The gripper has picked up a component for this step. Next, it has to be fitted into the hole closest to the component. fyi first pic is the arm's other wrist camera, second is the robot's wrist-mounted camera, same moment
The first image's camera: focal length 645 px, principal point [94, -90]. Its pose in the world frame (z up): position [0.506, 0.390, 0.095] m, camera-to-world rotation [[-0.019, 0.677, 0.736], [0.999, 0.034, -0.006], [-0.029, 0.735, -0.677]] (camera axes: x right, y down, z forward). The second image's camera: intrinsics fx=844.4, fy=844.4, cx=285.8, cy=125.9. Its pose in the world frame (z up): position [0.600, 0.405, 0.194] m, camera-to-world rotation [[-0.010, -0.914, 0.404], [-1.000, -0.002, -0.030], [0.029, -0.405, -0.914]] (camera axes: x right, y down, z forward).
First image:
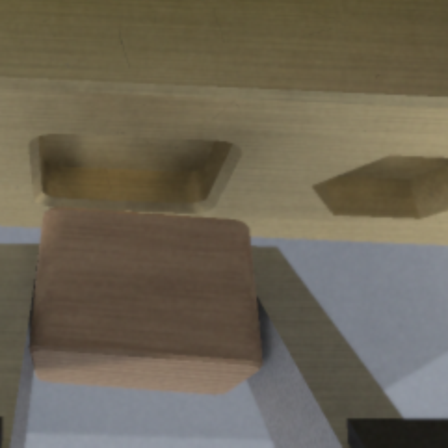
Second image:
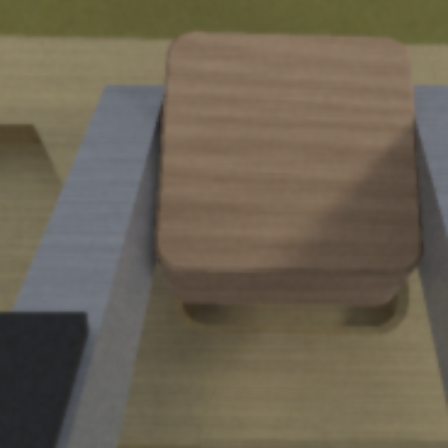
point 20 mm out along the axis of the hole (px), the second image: [294, 180]
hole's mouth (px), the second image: [290, 217]
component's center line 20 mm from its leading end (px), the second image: [289, 150]
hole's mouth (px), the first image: [129, 178]
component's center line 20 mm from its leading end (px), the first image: [138, 361]
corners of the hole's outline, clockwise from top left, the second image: [191, 120], [390, 123], [400, 325], [179, 322]
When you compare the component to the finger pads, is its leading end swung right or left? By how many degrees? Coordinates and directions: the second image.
left, 3 deg
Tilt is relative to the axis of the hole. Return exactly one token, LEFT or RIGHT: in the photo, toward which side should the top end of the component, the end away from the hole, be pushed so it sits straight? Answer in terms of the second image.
LEFT
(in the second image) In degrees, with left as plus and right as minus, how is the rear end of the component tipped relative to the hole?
-2°
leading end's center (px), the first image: [139, 243]
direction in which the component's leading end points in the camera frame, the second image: [-0.06, 0.40, 0.91]
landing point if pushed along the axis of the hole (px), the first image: [138, 178]
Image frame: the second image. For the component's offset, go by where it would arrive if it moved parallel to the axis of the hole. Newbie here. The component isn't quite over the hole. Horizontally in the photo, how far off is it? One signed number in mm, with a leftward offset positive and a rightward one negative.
+2 mm
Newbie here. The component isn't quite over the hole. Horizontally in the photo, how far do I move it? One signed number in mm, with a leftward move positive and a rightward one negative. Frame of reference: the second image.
-2 mm
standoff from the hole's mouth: 13 mm
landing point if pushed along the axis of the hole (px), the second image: [280, 216]
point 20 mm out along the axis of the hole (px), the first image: [130, 281]
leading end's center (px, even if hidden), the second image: [282, 193]
